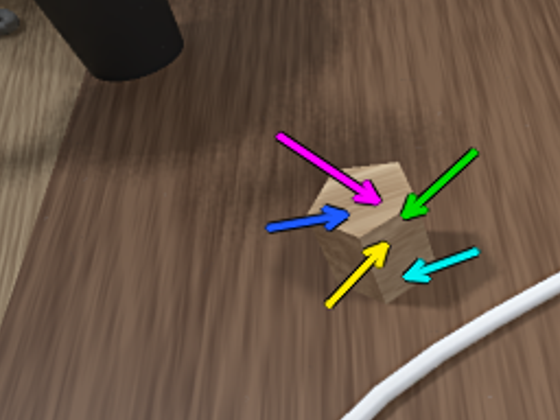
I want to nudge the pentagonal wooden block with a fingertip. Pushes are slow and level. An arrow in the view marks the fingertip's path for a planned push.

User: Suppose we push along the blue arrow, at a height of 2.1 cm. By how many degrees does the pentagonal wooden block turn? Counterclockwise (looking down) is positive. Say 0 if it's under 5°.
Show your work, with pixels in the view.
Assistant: The push goes from (269, 227) to (344, 215).
In the view, it goes mostly right.
The center of mass is at (376, 232). Projected to the push's height, it's at (373, 224).
The push's line passes above the center of mass.
Pushing right, above the center of mass, turns it clockwise.
Answer: -17
